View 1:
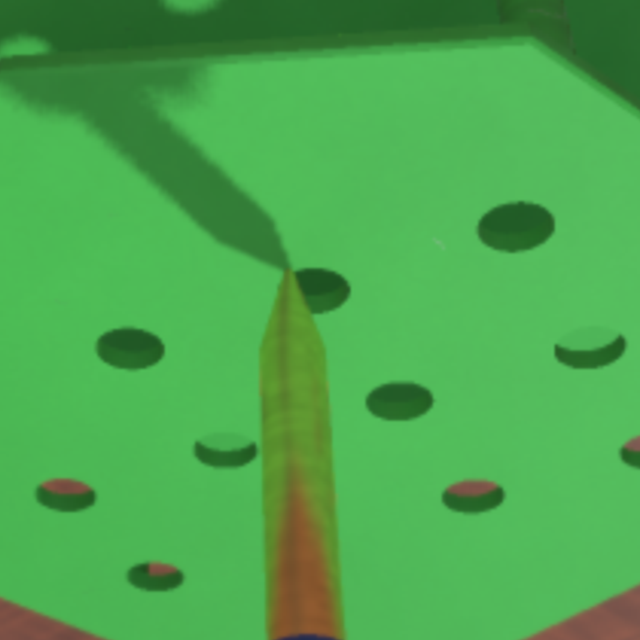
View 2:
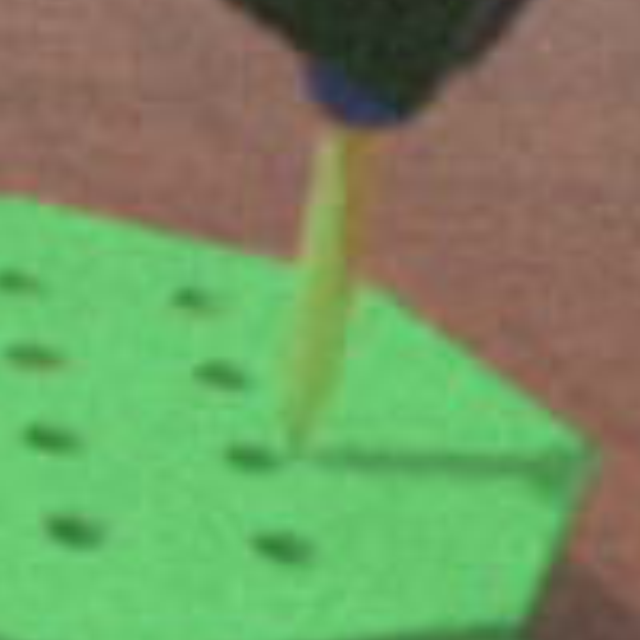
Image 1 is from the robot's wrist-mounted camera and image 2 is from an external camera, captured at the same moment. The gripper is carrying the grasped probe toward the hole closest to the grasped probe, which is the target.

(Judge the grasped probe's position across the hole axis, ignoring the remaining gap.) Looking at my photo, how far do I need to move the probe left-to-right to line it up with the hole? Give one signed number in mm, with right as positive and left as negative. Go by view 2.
-3.0 mm

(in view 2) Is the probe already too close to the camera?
No
